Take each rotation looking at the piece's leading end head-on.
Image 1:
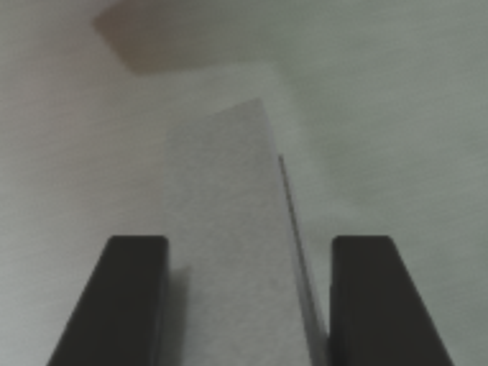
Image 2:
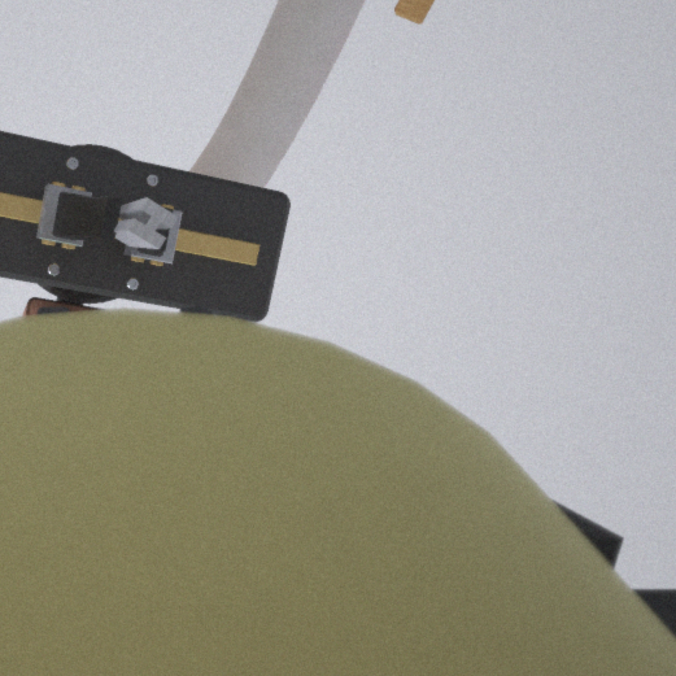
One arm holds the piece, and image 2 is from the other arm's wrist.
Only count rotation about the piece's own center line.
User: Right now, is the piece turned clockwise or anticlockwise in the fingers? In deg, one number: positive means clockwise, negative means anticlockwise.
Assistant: 20
